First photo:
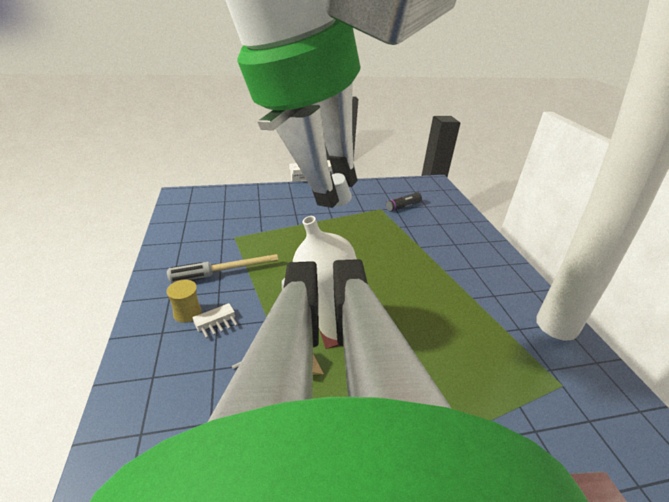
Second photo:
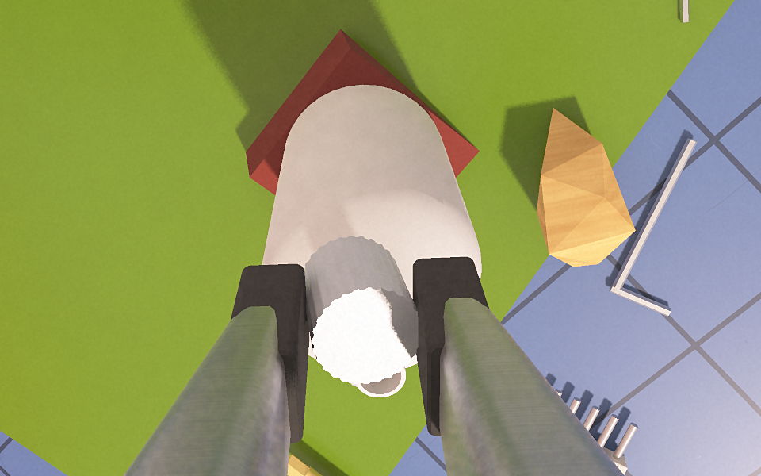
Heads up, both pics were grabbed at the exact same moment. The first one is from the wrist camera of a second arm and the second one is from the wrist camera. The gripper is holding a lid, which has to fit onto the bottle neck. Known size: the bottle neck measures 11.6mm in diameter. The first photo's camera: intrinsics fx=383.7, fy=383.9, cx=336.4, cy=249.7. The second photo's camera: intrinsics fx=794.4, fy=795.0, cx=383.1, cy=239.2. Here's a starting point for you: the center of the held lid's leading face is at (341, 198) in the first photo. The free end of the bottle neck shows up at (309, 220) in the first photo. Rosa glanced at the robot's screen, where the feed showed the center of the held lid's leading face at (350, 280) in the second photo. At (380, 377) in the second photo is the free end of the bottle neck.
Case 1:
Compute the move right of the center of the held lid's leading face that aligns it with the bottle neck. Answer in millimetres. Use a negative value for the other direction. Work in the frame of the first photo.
-31
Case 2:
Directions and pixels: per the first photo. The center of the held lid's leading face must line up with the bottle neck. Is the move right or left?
Left
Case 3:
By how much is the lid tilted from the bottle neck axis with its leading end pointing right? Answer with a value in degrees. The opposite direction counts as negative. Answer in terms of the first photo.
+5
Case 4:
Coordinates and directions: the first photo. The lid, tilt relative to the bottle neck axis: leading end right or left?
Right
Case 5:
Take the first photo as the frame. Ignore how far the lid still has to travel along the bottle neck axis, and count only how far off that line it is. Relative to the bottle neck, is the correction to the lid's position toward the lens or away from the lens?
Away from the lens
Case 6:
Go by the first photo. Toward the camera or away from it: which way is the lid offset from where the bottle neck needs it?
Toward
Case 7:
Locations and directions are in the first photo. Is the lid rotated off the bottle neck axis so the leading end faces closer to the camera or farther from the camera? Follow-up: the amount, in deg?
6° farther
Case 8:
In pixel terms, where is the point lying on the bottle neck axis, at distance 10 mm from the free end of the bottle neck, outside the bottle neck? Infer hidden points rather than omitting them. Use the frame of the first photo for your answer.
(305, 211)
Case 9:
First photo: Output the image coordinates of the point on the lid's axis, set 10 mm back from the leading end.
(337, 189)
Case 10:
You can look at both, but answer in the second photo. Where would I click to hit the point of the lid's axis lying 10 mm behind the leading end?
(358, 309)
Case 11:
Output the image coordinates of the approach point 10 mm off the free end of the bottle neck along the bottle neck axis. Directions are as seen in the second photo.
(382, 404)
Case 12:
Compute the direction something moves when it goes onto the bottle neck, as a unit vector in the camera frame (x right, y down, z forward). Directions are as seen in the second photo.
[-0.05, -0.43, 0.90]
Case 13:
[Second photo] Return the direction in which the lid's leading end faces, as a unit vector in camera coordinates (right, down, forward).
[-0.18, -0.42, 0.89]
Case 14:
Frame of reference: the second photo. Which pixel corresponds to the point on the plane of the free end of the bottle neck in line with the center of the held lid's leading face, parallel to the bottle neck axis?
(348, 220)
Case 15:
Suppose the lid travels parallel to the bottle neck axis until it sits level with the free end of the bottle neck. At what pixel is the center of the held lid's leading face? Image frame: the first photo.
(348, 223)
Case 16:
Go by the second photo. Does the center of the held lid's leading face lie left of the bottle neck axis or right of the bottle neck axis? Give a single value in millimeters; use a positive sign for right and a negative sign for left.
-5
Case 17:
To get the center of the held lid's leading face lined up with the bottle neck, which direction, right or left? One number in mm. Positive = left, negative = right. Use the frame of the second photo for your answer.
-5
